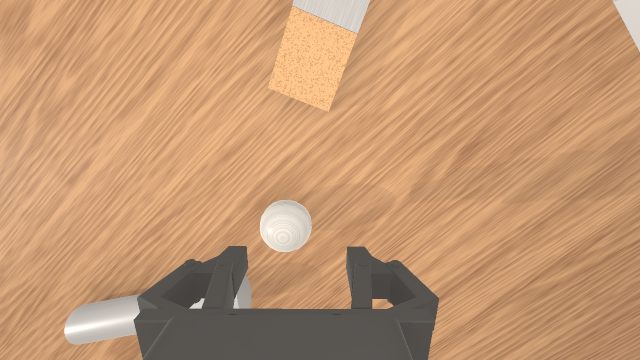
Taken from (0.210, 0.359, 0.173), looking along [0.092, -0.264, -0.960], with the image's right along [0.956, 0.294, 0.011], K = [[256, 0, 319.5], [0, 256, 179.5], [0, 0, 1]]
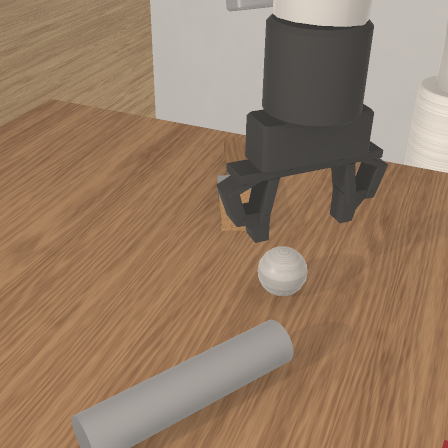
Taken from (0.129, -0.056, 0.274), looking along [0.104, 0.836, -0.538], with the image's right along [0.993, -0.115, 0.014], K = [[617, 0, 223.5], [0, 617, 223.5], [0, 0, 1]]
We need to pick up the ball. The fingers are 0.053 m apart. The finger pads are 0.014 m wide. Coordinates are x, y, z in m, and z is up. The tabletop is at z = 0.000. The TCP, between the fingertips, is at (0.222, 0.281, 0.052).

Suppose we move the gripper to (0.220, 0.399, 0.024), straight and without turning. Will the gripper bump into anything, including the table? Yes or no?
No

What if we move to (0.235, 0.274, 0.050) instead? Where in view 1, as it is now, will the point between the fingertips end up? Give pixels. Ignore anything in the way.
(316, 272)

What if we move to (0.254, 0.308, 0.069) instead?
(377, 247)
